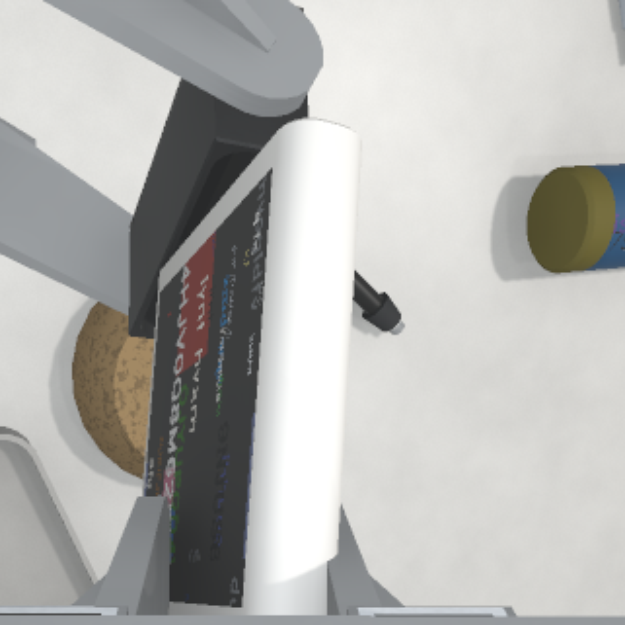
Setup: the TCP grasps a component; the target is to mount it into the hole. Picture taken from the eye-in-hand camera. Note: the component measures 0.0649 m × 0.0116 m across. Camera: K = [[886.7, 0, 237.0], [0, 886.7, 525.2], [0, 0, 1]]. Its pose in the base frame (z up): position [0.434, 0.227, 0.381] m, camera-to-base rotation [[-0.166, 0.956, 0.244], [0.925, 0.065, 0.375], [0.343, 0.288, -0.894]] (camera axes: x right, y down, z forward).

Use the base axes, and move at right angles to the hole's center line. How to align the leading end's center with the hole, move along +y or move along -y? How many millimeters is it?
+y, 2.3 mm

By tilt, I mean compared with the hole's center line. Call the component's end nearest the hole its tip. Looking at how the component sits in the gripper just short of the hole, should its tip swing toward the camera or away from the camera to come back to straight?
Its tip should swing 8.9° away from the camera.

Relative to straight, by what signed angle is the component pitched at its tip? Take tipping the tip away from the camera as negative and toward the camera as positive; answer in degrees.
+8.9°

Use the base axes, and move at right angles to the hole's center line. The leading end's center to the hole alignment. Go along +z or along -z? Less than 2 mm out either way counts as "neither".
-z

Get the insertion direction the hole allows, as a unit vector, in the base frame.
[-0.87, 0.01, -0.50]

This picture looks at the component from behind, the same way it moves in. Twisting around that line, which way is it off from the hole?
Clockwise.

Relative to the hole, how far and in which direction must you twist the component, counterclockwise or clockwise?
Twist it 3.5° counterclockwise.

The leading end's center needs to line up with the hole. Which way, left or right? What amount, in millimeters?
left, 6.9 mm

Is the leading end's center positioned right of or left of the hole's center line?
right

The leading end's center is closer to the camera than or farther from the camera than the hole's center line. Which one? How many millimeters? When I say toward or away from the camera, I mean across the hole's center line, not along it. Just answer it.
closer, 23.4 mm

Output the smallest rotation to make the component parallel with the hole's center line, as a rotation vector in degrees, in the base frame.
[-1, -10, 1]

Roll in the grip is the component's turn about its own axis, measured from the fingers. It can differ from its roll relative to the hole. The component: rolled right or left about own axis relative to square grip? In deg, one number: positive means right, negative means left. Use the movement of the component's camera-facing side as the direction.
20.8

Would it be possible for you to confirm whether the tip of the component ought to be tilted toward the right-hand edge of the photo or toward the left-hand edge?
It ought to be tilted toward the left-hand edge.

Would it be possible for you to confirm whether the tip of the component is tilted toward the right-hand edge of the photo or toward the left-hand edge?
It is tilted toward the right-hand edge.

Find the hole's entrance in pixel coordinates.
[203, 263]

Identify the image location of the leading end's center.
[242, 217]

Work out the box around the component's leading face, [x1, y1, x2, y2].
[164, 118, 354, 282]

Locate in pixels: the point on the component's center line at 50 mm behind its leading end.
[220, 528]

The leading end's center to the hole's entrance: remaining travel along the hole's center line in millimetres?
5.7 mm

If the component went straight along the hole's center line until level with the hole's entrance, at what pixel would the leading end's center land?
[242, 186]

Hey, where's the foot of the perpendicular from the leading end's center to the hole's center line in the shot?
[203, 290]
